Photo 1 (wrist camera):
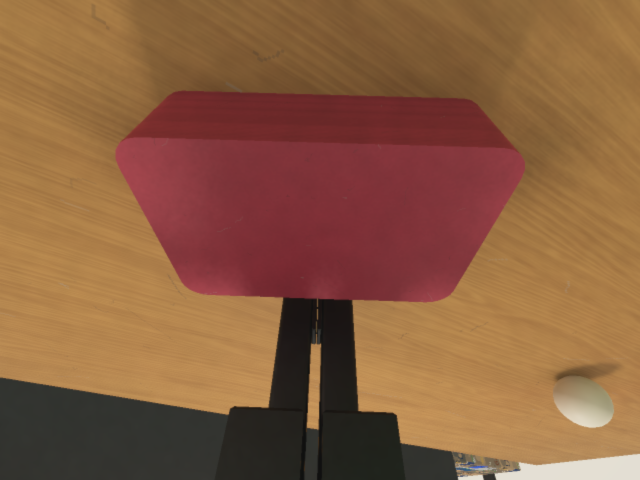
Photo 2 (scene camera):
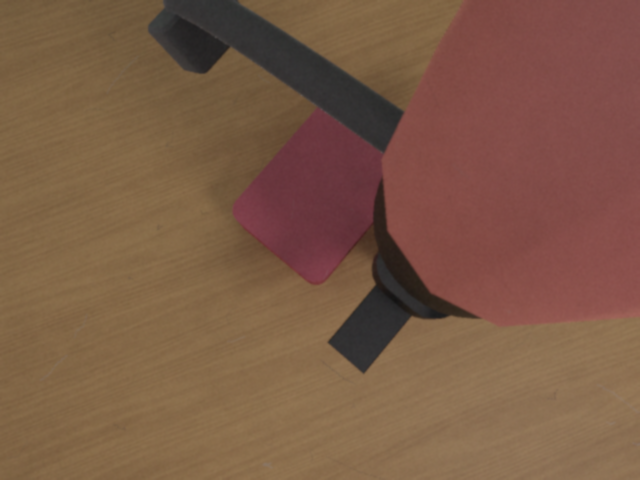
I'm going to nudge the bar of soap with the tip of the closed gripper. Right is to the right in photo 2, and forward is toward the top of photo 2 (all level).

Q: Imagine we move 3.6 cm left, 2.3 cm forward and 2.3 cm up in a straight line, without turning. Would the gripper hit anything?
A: Yes
